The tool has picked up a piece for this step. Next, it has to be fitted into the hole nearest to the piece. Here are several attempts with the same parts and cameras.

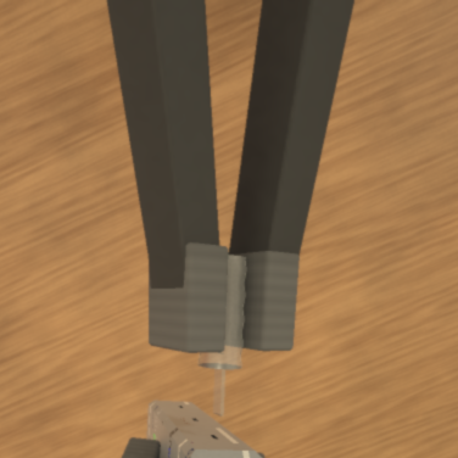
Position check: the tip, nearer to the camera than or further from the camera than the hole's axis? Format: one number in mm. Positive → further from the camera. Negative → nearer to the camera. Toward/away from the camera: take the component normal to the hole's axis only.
-1.8
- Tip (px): (217, 414)
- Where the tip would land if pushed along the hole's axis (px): (216, 438)
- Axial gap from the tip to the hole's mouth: 5.9 mm

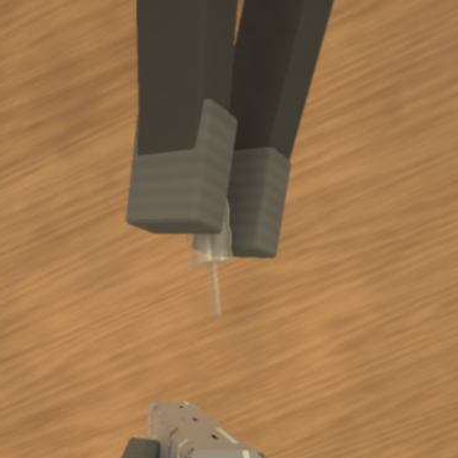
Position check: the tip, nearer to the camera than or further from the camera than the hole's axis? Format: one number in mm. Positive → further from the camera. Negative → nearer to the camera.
-2.5
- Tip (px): (215, 316)
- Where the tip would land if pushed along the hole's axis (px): (206, 438)
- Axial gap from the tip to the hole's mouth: 28.4 mm

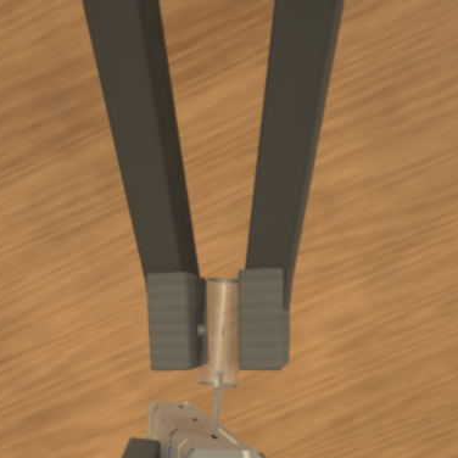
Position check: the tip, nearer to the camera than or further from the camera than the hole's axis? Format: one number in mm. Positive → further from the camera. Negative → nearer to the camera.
0.1
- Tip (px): (214, 431)
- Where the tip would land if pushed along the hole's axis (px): (214, 436)
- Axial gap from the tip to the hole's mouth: 1.3 mm

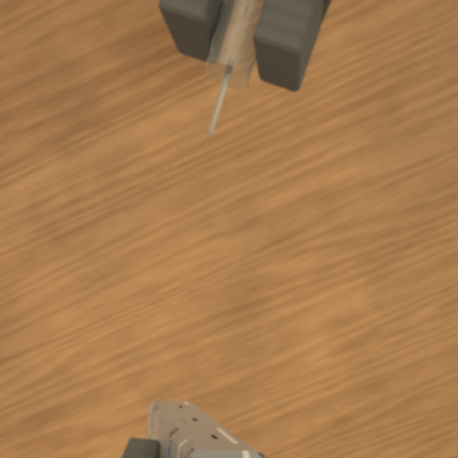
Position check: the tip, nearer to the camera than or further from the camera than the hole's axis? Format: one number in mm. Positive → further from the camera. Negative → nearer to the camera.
-1.8
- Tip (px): (208, 135)
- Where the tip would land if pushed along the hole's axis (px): (188, 436)
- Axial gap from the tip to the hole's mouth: 66.2 mm

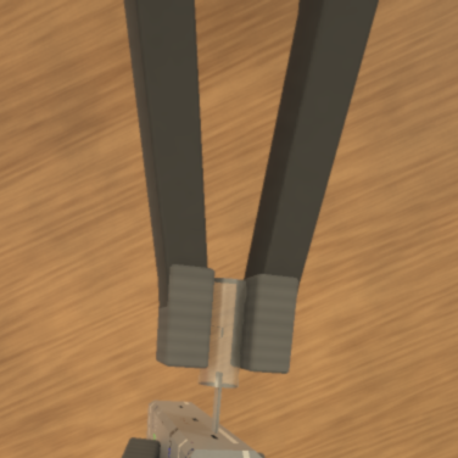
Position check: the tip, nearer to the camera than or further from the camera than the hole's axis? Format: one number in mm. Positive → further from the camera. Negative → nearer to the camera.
0.0
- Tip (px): (214, 431)
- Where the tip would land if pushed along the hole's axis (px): (214, 436)
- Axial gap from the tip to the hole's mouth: 1.3 mm

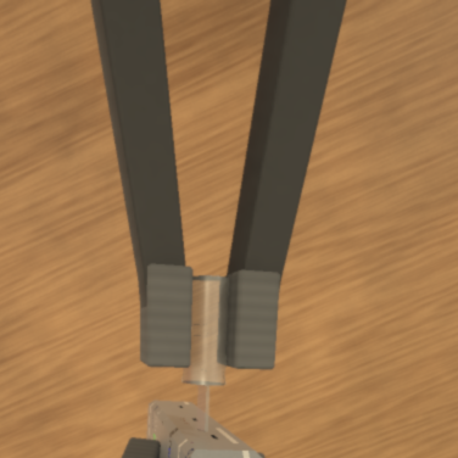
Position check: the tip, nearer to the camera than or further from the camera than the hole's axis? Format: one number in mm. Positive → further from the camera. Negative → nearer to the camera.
-0.7
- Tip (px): (201, 430)
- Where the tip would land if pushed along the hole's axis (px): (201, 436)
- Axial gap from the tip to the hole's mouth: 1.5 mm

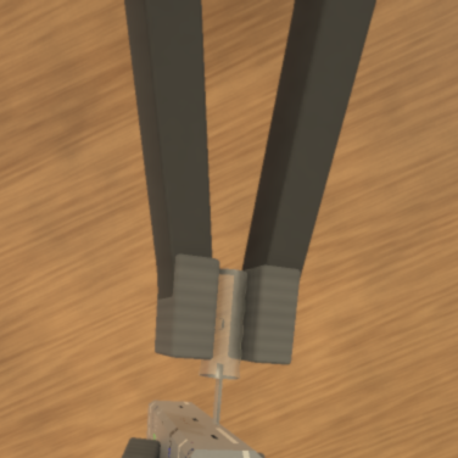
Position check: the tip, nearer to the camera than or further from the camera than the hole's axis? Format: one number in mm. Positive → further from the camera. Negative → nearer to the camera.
0.1
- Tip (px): (215, 423)
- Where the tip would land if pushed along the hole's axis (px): (214, 436)
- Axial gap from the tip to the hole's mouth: 3.2 mm

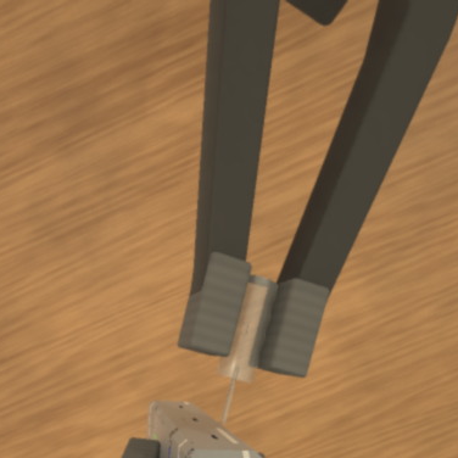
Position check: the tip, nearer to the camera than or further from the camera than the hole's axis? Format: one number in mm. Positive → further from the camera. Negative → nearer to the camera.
2.5
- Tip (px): (222, 423)
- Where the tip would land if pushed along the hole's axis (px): (221, 435)
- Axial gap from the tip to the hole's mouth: 3.0 mm
